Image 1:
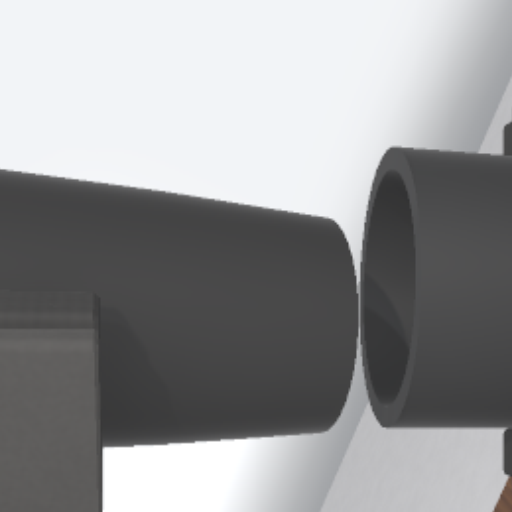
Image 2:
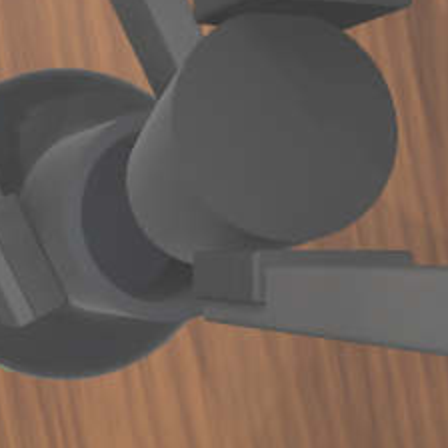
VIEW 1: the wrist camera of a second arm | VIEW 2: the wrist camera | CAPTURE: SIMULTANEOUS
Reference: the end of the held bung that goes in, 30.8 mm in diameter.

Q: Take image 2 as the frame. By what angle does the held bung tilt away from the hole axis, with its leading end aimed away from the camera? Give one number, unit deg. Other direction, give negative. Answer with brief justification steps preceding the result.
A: Leading end at (207, 184)
30 mm back along its center line: (261, 143)
If it were straight, that would be at (276, 173)
The difference has a component of 10.2 px towards the camera
At about 6.34 px/mm, that's 10.2 / 6.34 = 1.6 mm
Its tail end leans asin(1.6 / 30) = 3° that way, so its leading end points away from the camera
Final answer: 3
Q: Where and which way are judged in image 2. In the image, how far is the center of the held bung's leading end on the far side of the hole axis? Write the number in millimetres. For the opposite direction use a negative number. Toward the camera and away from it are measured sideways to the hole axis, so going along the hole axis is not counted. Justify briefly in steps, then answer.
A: Image 2: leading end at (207, 184), hole at (169, 214)
Image 1: leading end at (320, 325), hole at (387, 288)
Let g be the gap along the axis, d the offset away from image 2's camera, and s the offset downward in image 2
s ≈ -4.3 mm
In image 2 it looks 6.8 mm out along the axis: 0.31 g + 0.95 d + 0.03 s = 6.8
In image 1 it looks 8.5 mm out along the axis: 0.98 g + 0.05 d + 0.21 s = 8.5
Solving: g = 9.4 mm, d = 4.2 mm
Final answer: 4.2
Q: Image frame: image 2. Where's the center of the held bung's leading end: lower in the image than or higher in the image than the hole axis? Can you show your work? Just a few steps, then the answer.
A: Leading end at (207, 184), hole at (169, 214)
Gap along the axis ≈ 9.4 mm
Pushed straight in, it lands at (189, 186)
Its miss has a component of 24.6 px up in the image
Scale that way ≈ 5.71 px/mm
Offset = 24.6 / 5.71 = 4.3 mm
Final answer: Higher
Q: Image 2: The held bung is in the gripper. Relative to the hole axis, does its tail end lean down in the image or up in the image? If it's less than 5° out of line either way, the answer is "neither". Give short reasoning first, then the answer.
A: Leading end at (207, 184)
30 mm back along its center line: (261, 143)
If it were straight, that would be at (276, 173)
The difference has a component of 31.9 px up in the image
At about 6.88 px/mm, that's 31.9 / 6.88 = 4.6 mm
Its tail end leans asin(4.6 / 30) = 9° that way, so its leading end points down in the image
Final answer: Up
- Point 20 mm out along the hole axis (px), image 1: (235, 282)
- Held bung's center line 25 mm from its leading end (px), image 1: (121, 317)
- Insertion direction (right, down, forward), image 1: [0.95, 0.01, 0.32]
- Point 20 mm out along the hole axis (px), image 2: (208, 210)
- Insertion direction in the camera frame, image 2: [-0.35, 0.02, 0.94]
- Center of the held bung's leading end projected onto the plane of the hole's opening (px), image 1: (391, 327)
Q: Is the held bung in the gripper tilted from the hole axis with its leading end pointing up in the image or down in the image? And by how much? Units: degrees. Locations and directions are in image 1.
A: Down, 1°
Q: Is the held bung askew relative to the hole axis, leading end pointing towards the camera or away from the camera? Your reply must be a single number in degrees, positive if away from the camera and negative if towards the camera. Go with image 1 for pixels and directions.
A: 9
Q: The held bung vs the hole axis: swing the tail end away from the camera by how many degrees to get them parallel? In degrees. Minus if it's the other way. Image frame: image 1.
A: 9
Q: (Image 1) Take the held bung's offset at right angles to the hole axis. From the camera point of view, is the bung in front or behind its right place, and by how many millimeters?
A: In front, 3.2 mm
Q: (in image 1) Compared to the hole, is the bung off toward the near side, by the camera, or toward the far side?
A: Toward the near side, 3.2 mm.
